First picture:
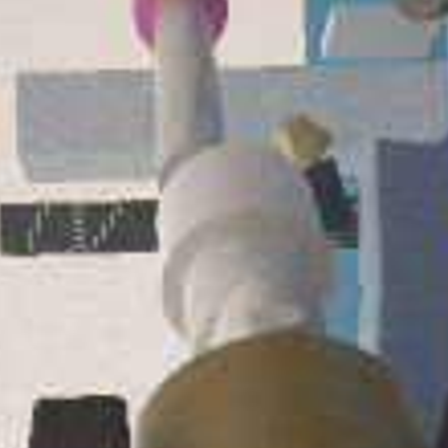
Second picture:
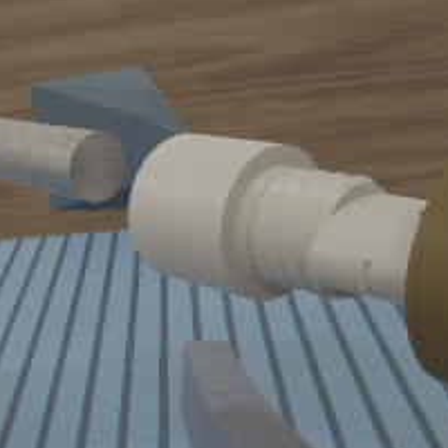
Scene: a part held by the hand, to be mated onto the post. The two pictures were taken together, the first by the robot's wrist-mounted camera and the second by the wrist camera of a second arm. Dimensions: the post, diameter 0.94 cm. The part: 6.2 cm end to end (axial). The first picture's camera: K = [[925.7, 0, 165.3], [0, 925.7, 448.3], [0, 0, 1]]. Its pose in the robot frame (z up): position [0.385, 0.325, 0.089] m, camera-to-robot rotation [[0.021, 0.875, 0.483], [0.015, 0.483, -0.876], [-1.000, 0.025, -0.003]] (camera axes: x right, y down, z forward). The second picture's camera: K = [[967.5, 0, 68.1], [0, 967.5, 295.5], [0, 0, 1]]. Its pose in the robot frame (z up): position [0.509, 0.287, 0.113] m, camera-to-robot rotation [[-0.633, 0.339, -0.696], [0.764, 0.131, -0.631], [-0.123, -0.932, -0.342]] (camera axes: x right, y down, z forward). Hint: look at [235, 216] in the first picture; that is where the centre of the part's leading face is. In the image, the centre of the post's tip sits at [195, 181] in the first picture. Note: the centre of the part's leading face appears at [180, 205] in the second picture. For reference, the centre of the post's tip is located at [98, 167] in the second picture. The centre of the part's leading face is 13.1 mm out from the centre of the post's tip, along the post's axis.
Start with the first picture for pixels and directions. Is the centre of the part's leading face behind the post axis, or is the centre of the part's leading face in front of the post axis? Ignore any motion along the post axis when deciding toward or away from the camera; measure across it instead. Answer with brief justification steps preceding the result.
The first picture: leading end at [235, 216], post at [195, 181]
The second picture: leading end at [180, 205], post at [98, 167]
Let g be the gap along the axis, d the offset away from the first picture's camera, and s the offset to the right in the first picture
s ≈ 4.3 mm
In the first picture it looks 4.2 mm out along the axis: 0.47 g + 0.88 d - 0.03 s = 4.2
In the second picture it looks 10.9 mm out along the axis: 0.61 g - 0.7 d + 0.38 s = 10.9
Solving: g = 12.9 mm, d = -2.0 mm
Answer: in front

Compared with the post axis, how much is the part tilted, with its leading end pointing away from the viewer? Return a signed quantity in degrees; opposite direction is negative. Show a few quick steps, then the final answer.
Leading end at [235, 216]
30 mm back along its center line: [262, 376]
If it were straight, that would be at [260, 386]
The difference has a component of 9.8 px toward the viewer
At about 8.49 px/mm, that's 9.8 / 8.49 = 1.2 mm
Its tail end leans asin(1.2 / 30) = 2° that way, so its leading end points away from the viewer
Answer: 2

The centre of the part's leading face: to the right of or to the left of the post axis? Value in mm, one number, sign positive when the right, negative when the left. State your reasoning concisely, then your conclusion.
Leading end at [235, 216], post at [195, 181]
Gap along the axis ≈ 13.1 mm
Pushed straight on, it lands at [227, 162]
Its miss has a component of 34.3 px to the right
Scale that way ≈ 8.04 px/mm
Offset = 34.3 / 8.04 = 4.3 mm
Answer: 4.3

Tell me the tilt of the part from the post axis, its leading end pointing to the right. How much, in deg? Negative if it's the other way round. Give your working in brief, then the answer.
Leading end at [235, 216]
30 mm back along its center line: [262, 376]
If it were straight, that would be at [260, 386]
The difference has a component of 3.0 px to the right
At about 11.17 px/mm, that's 3.0 / 11.17 = 0.3 mm
Its tail end leans asin(0.3 / 30) = 1° that way, so its leading end points to the left
Answer: -1
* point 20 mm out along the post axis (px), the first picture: [203, 269]
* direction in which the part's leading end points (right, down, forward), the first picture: [-0.02, -0.66, 0.75]
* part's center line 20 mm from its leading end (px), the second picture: [308, 230]
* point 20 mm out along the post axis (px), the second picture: [201, 186]
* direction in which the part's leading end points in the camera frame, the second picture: [-0.61, -0.21, 0.77]
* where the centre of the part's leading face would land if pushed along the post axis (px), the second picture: [116, 192]

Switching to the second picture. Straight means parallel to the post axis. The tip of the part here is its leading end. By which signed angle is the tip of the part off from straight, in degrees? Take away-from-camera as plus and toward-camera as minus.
-2°
